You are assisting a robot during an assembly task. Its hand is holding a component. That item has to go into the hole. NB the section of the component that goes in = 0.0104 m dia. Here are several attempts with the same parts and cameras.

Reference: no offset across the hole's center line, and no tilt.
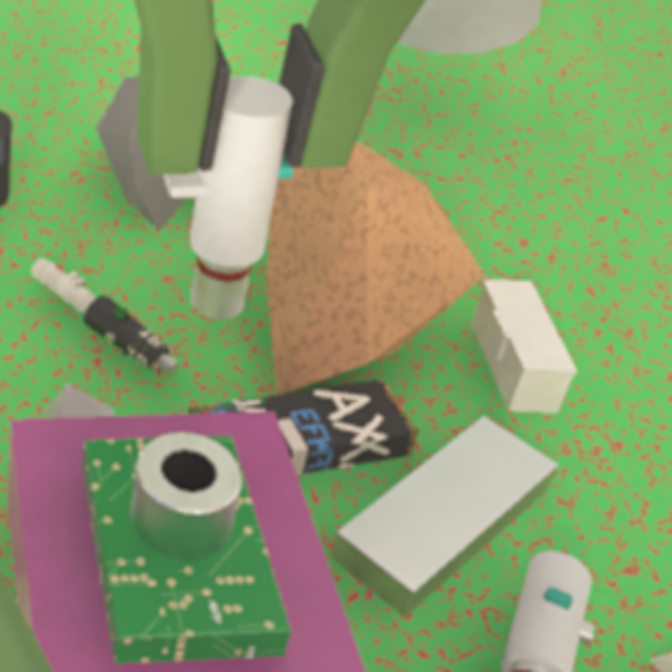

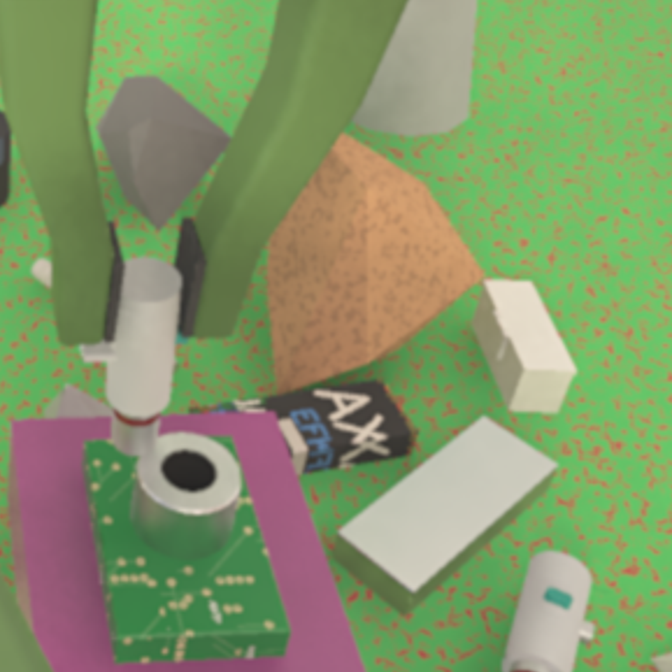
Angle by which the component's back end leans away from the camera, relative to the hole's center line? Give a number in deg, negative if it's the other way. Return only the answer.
-2
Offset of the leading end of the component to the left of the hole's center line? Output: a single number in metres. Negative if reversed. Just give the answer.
+0.0130
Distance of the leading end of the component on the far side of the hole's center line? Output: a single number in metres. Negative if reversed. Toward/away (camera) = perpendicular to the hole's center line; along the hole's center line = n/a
+0.0058
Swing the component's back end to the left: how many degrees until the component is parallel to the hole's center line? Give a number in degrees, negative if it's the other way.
-2

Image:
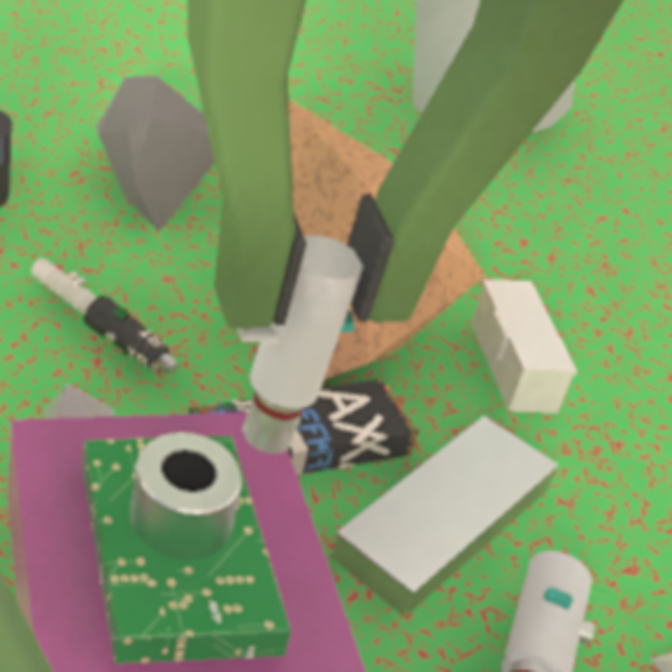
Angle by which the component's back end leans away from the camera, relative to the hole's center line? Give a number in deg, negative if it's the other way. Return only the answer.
+4
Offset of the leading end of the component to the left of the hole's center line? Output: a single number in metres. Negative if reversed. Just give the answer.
-0.0149
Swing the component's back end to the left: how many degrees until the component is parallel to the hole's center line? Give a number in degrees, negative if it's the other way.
+5

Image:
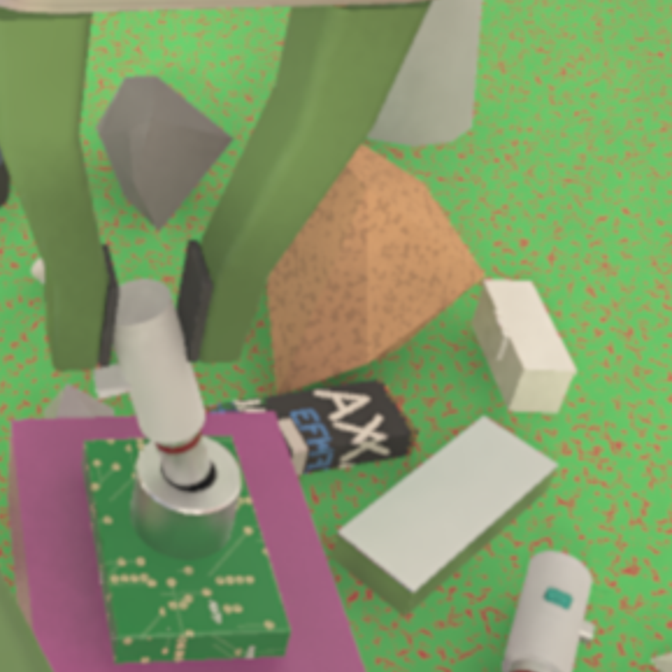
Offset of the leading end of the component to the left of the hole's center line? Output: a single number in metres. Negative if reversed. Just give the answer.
+0.0005
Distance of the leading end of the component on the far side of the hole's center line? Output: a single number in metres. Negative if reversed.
-0.0014
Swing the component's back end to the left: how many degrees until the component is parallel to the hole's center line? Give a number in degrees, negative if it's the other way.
-18

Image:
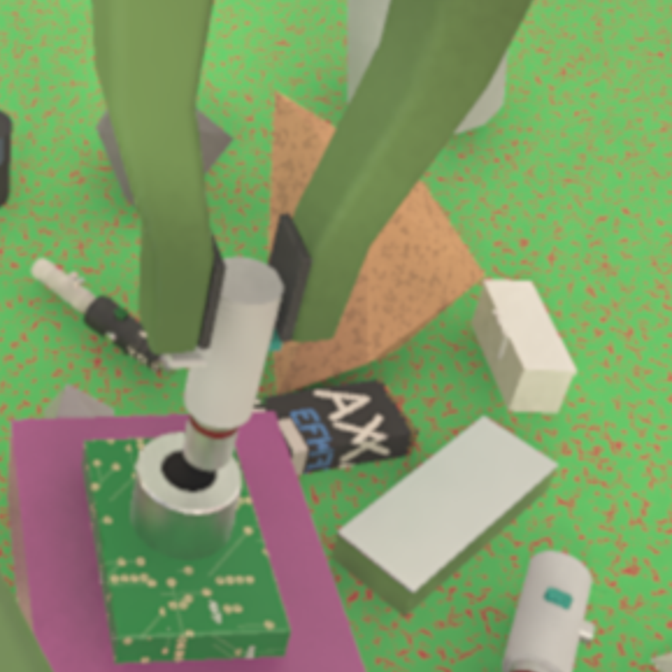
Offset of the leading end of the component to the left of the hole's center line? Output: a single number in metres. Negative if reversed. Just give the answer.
-0.0031
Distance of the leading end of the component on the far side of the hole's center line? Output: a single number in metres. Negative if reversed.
-0.0040
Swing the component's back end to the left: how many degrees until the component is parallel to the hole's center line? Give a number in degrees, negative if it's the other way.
+2

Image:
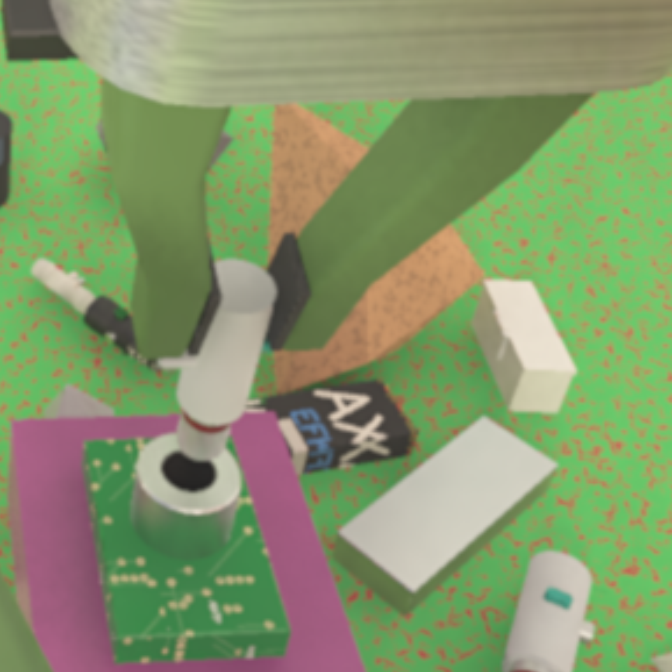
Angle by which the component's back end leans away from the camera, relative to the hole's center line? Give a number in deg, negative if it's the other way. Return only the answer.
-6
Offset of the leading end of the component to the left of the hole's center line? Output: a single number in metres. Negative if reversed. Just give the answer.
-0.0014
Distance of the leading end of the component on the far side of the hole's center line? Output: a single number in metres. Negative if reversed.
-0.0033
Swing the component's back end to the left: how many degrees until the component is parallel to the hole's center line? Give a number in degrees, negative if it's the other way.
+2
